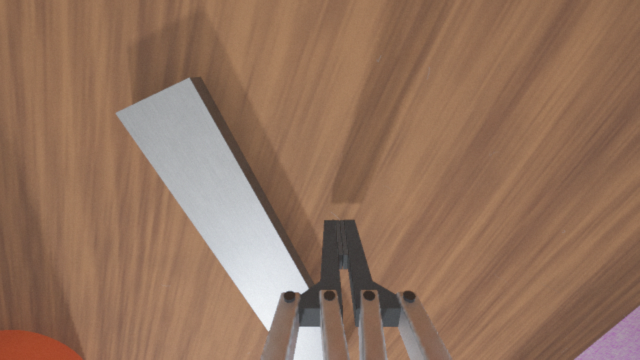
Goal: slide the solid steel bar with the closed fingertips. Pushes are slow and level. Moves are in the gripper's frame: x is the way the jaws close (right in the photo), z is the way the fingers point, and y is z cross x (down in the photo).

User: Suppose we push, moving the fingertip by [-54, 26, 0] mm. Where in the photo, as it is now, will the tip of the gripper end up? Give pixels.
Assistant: [252, 261]

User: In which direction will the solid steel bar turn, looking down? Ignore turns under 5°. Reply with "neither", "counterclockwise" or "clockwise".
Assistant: neither
